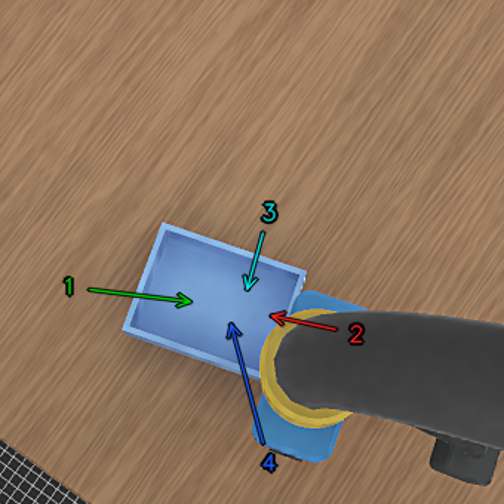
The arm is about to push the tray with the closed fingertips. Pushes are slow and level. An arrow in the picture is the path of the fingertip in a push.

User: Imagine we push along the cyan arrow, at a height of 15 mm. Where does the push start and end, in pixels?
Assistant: From (263, 232) to (247, 288)

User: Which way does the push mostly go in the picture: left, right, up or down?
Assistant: down

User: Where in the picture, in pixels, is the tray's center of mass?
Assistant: (216, 304)

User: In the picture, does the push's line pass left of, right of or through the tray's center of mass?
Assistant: Right of it

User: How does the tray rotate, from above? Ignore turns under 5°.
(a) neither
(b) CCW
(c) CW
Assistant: c
